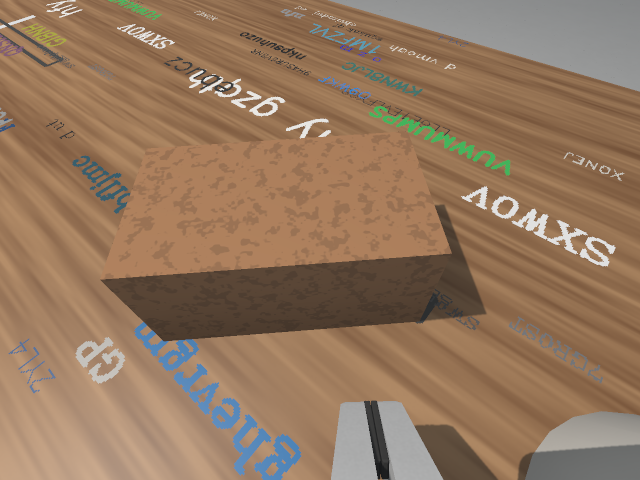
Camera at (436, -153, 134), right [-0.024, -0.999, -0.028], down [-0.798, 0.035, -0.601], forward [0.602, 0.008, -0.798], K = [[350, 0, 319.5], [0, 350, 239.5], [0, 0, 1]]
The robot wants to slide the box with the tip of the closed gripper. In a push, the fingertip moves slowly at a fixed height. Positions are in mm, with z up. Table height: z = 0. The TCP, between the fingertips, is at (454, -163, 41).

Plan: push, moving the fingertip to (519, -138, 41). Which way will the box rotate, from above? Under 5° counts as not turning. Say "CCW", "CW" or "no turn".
no turn

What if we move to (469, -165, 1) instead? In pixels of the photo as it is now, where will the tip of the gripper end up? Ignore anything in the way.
(360, 385)

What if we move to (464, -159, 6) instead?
(346, 399)

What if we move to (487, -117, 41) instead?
(207, 295)
